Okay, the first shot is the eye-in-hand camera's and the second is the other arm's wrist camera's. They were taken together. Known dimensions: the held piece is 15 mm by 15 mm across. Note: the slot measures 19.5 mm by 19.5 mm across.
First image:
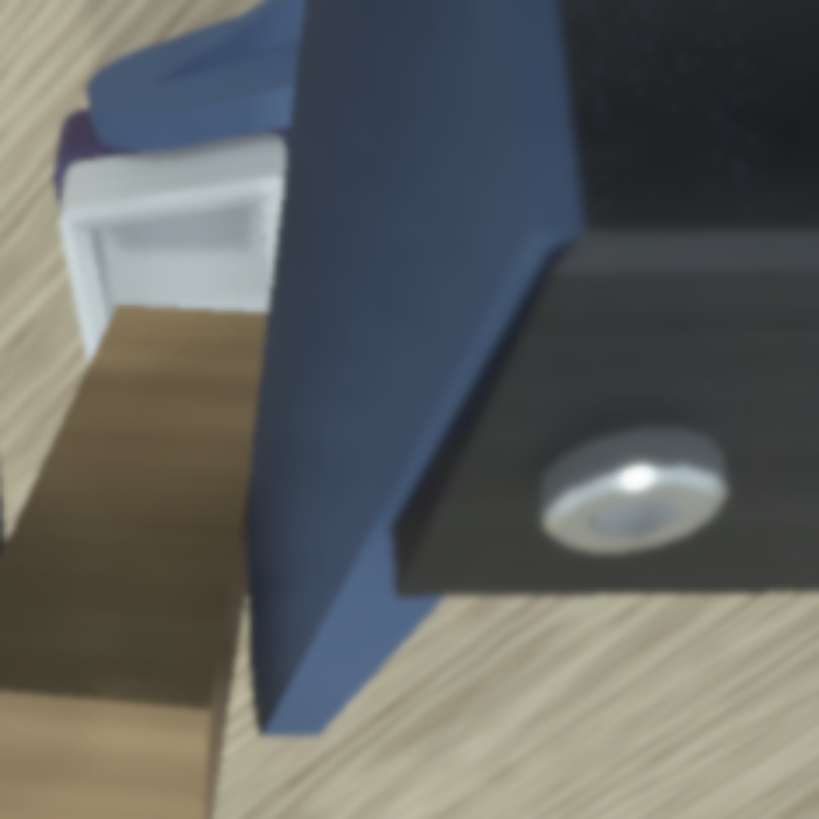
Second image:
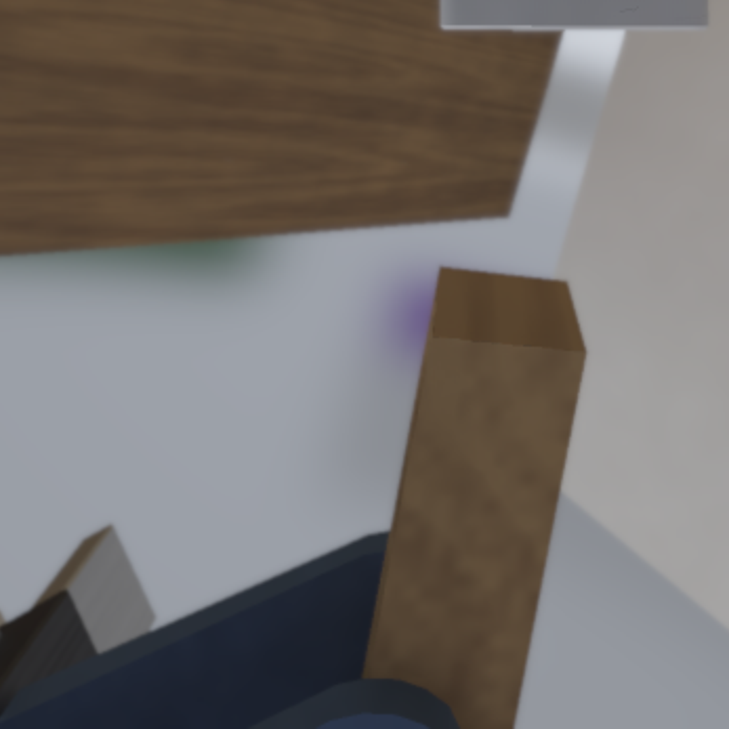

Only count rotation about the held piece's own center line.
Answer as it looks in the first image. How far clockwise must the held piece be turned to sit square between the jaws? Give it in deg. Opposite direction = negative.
-0.9
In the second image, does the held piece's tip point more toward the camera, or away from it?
Toward
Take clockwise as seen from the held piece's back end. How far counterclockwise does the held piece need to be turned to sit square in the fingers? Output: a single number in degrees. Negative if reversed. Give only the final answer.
0.9
